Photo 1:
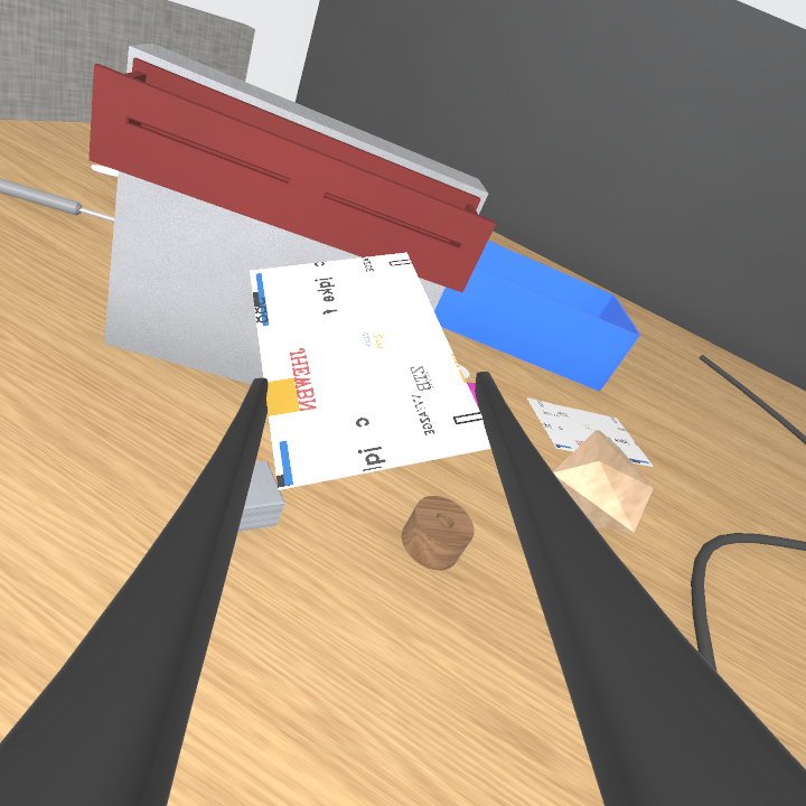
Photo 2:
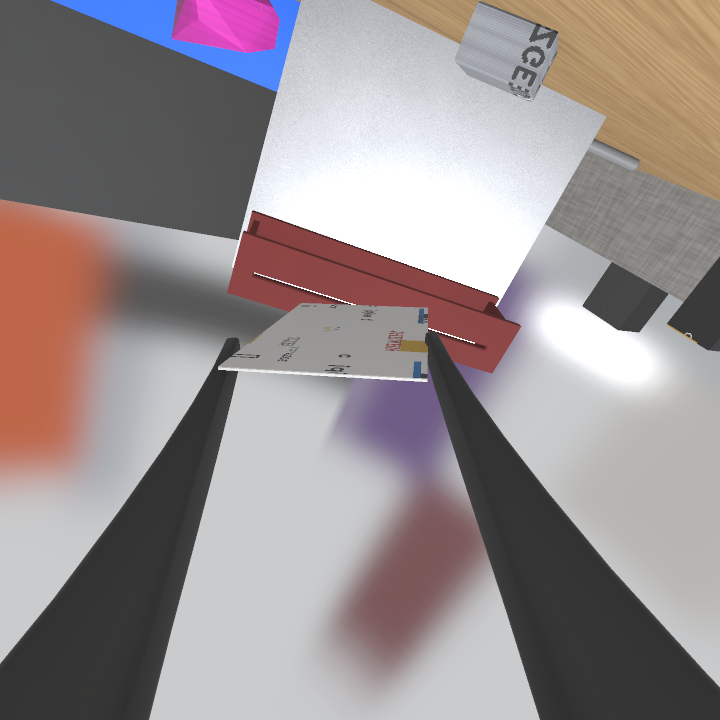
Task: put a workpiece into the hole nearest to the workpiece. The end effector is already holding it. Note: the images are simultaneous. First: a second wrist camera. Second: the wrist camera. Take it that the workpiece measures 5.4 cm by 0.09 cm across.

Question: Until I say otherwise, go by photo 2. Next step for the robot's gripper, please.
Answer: Swing the workpiece's rear end 11° right and 15° away from the camera, pivoting on its tip. Twist it 21° clockwise, as seen from its rear end. Move the workpiece 23 mm left and 4 mm away from the camera. Then slide it straight in.

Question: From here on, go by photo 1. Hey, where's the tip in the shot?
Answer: (330, 262)

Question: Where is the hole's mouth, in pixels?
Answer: (395, 222)

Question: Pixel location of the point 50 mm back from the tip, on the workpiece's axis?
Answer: (360, 363)

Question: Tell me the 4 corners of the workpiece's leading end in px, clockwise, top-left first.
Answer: (254, 269), (402, 252), (402, 254), (254, 271)

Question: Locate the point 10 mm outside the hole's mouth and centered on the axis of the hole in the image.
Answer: (396, 230)

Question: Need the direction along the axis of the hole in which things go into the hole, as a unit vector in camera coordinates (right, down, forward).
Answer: [-0.05, -0.58, 0.81]

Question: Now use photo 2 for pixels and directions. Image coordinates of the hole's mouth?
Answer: (310, 292)

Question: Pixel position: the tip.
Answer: (363, 306)

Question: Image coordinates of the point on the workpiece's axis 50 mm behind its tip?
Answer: (343, 337)

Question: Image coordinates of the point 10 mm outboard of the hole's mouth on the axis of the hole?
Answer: (310, 301)

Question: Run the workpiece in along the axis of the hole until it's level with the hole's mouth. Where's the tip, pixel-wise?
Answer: (359, 281)

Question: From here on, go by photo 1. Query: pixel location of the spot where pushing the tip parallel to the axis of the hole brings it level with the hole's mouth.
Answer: (334, 235)
